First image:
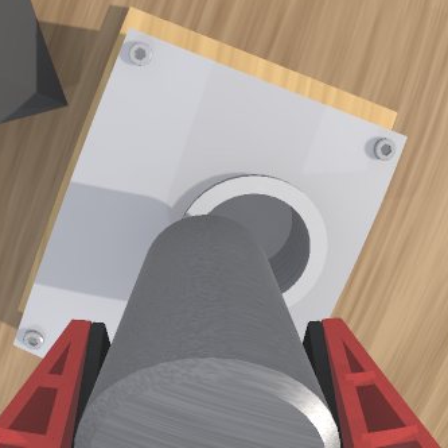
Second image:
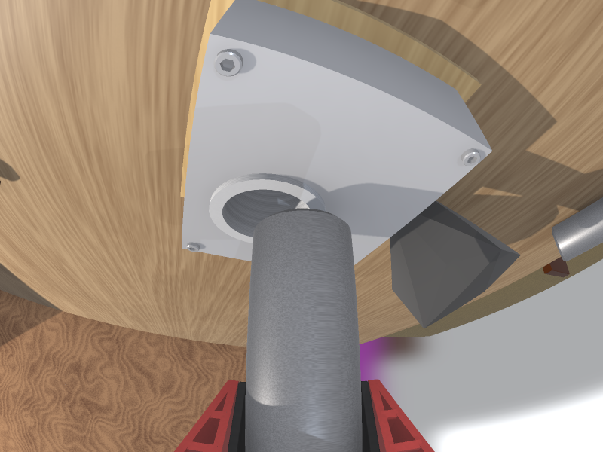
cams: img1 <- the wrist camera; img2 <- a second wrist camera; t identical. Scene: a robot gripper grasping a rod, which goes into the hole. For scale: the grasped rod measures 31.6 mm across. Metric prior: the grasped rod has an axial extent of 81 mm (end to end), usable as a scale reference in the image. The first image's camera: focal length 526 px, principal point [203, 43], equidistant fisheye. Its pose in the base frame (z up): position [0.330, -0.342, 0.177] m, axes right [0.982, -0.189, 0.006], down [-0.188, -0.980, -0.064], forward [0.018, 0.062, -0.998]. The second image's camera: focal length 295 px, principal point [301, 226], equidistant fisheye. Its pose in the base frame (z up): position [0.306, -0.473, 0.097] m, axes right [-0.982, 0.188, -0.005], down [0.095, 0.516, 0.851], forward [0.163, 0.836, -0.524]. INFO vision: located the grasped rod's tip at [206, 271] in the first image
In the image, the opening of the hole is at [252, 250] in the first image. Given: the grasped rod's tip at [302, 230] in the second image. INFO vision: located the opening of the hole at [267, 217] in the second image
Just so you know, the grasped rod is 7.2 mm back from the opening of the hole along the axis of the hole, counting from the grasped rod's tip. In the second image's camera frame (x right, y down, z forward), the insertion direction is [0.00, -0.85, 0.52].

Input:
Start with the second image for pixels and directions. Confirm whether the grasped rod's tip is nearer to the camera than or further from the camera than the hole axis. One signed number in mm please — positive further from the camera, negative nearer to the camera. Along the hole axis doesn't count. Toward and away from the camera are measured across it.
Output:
-4.2
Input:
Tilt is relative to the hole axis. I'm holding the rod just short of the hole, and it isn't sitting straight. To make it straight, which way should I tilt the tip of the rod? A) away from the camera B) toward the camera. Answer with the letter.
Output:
A
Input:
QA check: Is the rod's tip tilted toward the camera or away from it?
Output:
The tip is tilted 3° toward the camera.
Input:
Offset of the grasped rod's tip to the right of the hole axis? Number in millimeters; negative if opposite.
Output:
12.2
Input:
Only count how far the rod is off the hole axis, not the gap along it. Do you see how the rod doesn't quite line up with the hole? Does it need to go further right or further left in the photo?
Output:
It needs to go further left.
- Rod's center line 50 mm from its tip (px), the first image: [206, 362]
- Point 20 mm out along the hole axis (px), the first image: [260, 277]
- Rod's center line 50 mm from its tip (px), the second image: [303, 391]
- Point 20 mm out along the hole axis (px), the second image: [263, 270]
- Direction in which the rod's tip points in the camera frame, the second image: [0.00, -0.88, 0.48]
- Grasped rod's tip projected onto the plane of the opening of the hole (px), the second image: [302, 212]
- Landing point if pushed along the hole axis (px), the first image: [205, 262]
